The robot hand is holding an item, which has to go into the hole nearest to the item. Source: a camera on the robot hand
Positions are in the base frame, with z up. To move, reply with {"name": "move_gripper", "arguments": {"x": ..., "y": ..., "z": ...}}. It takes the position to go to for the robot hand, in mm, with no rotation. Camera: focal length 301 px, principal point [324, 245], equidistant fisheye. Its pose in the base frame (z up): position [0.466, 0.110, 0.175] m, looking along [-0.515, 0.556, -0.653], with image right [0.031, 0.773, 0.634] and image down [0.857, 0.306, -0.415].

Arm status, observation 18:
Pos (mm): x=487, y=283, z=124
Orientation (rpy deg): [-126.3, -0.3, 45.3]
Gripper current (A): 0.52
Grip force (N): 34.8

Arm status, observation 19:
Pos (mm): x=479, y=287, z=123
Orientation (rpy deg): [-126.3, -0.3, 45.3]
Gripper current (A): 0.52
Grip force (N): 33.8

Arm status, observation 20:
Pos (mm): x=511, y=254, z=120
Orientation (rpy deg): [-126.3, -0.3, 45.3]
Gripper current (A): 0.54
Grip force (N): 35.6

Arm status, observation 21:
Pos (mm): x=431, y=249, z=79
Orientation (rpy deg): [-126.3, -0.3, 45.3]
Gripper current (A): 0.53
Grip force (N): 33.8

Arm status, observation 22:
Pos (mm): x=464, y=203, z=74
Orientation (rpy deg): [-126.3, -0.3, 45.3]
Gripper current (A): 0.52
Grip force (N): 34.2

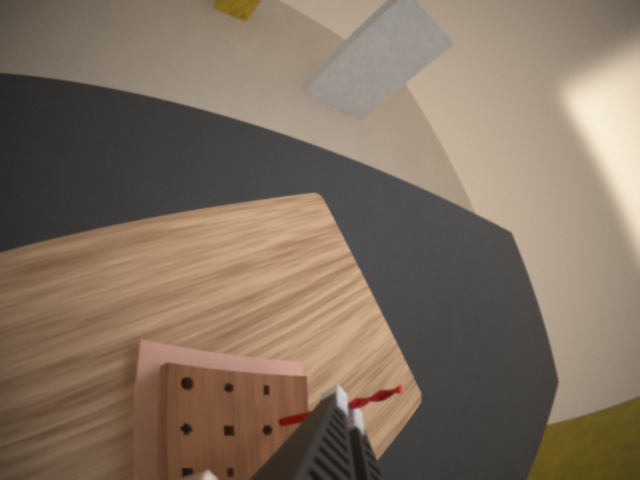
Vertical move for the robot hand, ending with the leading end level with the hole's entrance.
{"name": "move_gripper", "arguments": {"x": 464, "y": 203, "z": 67}}

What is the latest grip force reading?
34.2 N

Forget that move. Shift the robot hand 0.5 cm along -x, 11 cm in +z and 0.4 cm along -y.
{"name": "move_gripper", "arguments": {"x": 459, "y": 199, "z": 184}}

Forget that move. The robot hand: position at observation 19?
x=479, y=287, z=123
